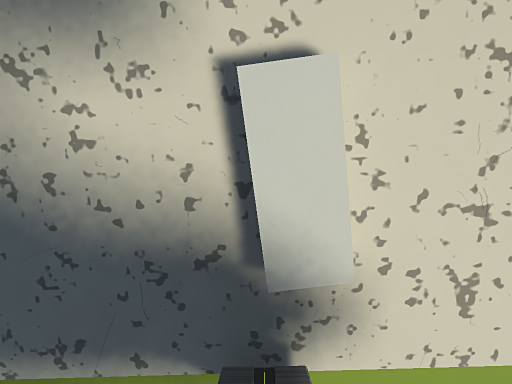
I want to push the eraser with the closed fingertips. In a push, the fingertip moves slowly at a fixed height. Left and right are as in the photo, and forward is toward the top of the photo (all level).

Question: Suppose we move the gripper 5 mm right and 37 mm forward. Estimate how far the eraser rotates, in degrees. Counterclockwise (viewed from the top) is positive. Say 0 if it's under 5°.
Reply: 0

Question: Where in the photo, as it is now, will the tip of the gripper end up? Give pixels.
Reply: (285, 255)

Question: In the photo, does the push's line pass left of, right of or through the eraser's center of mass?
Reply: Through it

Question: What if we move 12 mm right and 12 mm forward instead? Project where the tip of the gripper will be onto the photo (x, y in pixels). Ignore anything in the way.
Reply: (312, 343)
